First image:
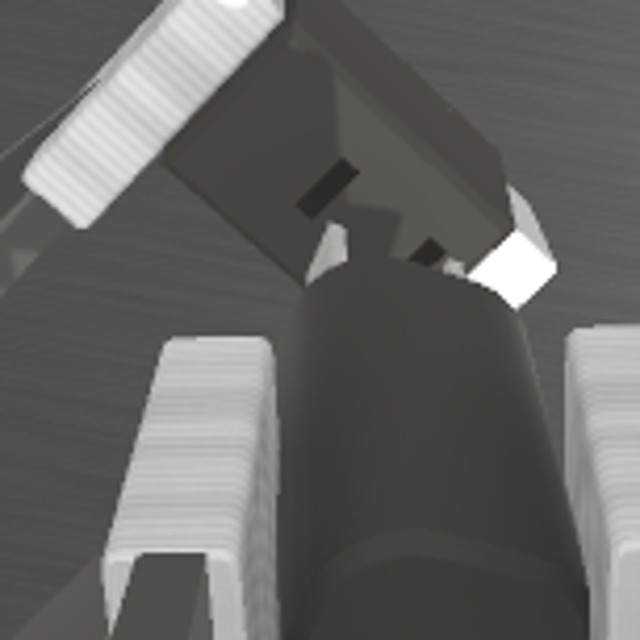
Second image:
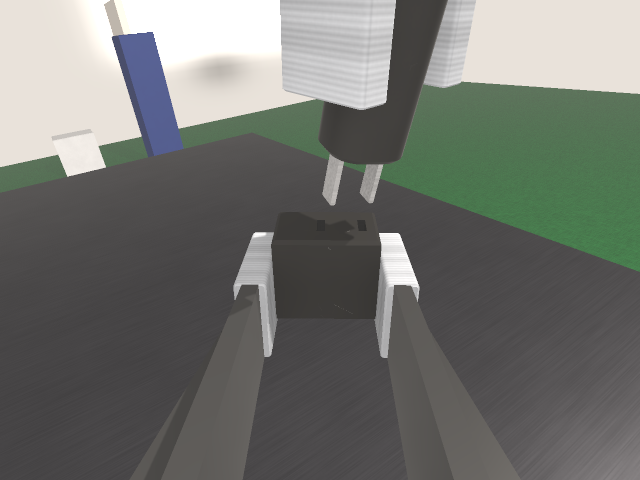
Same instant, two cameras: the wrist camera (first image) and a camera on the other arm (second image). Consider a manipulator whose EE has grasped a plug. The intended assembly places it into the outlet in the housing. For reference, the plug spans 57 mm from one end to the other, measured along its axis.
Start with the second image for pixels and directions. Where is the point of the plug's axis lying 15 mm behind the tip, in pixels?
(358, 153)
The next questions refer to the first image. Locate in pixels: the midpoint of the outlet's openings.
(371, 228)
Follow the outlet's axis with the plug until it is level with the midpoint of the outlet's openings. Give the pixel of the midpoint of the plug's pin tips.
(384, 237)
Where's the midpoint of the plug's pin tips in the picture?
(384, 266)
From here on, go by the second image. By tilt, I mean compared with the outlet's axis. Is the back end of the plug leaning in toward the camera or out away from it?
toward
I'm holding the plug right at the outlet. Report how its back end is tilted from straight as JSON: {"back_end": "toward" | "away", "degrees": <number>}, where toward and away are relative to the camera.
{"back_end": "toward", "degrees": 4}
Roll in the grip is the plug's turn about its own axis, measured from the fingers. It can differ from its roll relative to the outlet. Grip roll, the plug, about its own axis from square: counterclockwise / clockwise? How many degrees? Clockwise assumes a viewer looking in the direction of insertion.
24° clockwise
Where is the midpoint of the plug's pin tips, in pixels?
(347, 199)
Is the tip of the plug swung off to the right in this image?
No.
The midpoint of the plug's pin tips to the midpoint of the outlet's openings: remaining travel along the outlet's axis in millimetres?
8.6 mm
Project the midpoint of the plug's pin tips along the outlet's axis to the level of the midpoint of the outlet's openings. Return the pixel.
(346, 225)
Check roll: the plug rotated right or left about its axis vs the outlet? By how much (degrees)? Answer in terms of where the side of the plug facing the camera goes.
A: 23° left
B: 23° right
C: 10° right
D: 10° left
B
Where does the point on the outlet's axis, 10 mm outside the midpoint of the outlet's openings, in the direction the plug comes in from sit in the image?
(342, 195)
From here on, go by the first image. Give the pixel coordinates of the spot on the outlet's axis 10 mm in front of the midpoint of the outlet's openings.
(370, 262)
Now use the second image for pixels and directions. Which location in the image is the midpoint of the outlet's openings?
(341, 225)
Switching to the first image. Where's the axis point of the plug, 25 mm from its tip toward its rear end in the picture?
(404, 409)
